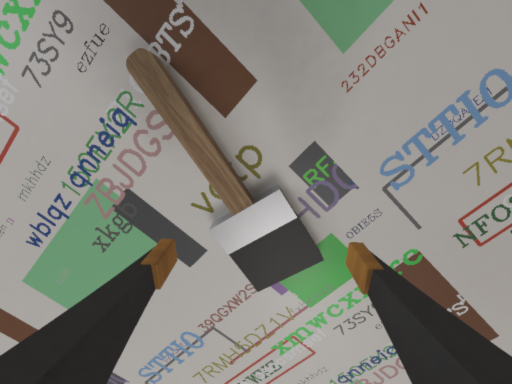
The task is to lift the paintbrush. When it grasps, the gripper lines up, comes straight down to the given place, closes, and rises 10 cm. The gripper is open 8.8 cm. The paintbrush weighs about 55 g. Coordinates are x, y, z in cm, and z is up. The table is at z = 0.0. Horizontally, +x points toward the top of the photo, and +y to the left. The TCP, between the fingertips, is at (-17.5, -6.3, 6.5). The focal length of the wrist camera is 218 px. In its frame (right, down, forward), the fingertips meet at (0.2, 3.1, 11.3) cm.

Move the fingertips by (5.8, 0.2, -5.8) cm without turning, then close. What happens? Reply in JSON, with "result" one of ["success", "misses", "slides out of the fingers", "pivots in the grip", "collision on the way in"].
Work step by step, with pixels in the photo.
Open fingertips: (195, 129) and (323, 129)
Their height above the table: 0.6 cm
Way in: a finger hits the paintbrush at (184, 139).
Answer: {"result": "collision on the way in"}

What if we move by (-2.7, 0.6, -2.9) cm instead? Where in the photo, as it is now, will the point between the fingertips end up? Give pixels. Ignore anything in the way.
(252, 260)

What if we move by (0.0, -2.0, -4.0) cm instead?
(289, 218)

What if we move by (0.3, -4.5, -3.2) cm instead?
(330, 219)

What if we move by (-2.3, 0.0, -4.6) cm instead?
(260, 242)
